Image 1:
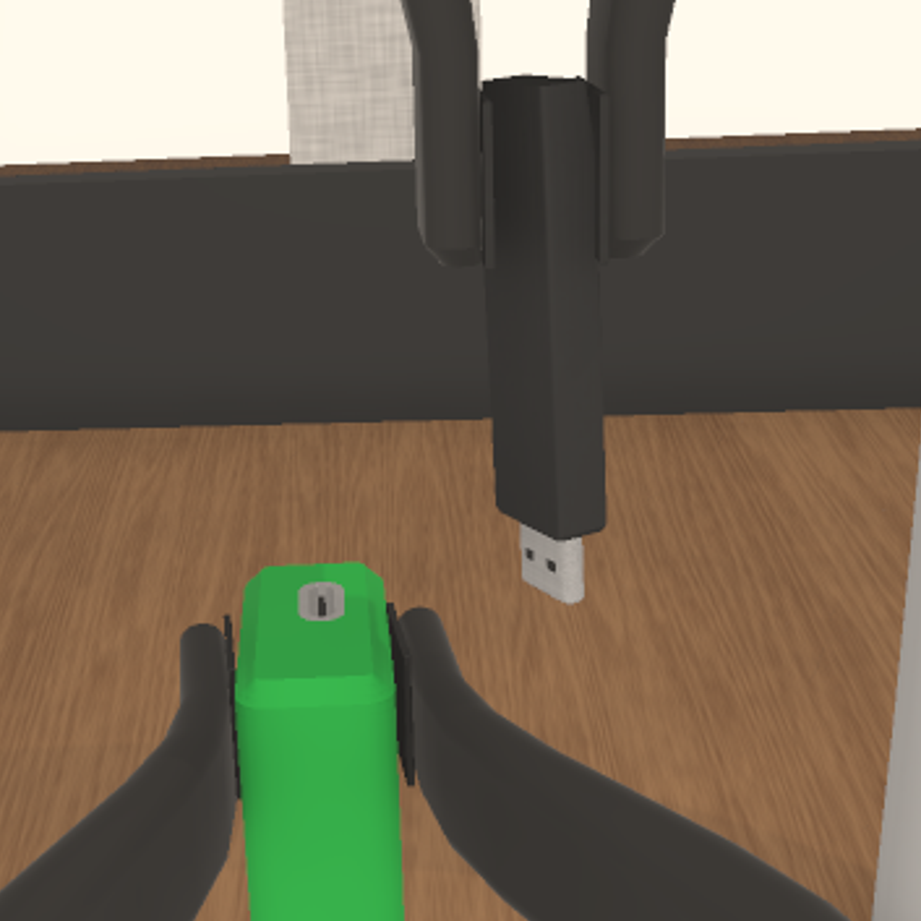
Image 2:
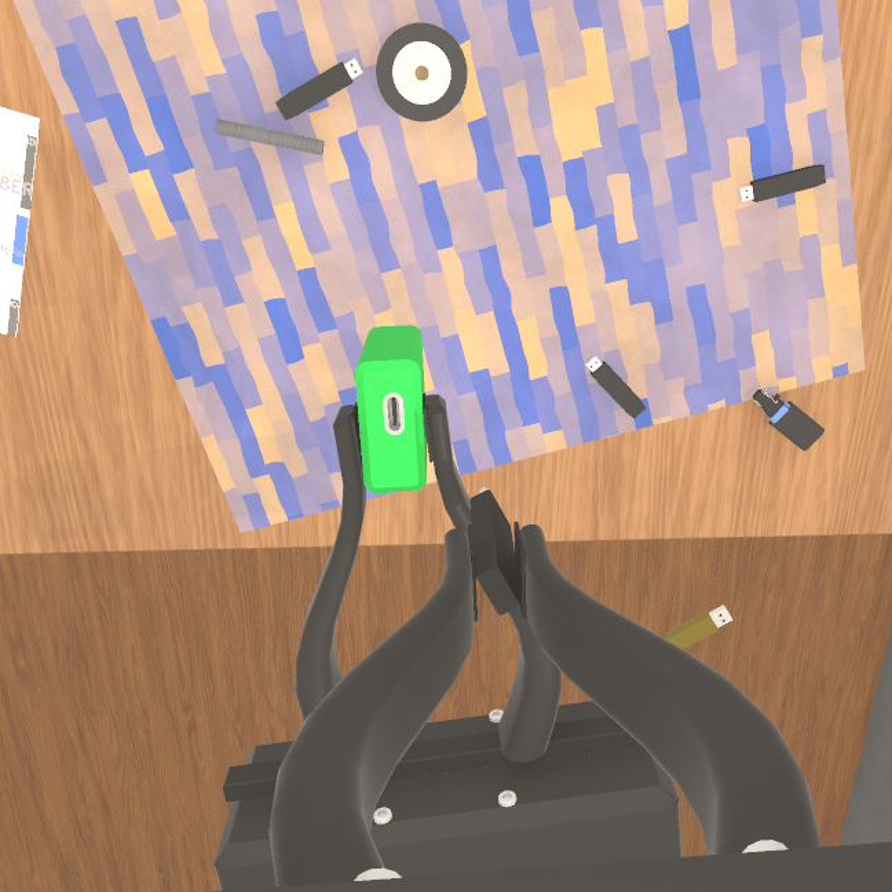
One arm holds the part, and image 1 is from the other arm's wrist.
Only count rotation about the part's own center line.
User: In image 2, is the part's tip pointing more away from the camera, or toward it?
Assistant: away
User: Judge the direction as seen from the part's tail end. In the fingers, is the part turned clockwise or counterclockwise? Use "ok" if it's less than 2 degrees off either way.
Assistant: counterclockwise
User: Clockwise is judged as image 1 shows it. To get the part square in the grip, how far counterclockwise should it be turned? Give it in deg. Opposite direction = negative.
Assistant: -26.0
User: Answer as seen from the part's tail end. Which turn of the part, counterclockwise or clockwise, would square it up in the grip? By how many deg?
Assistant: 26.0 degrees clockwise
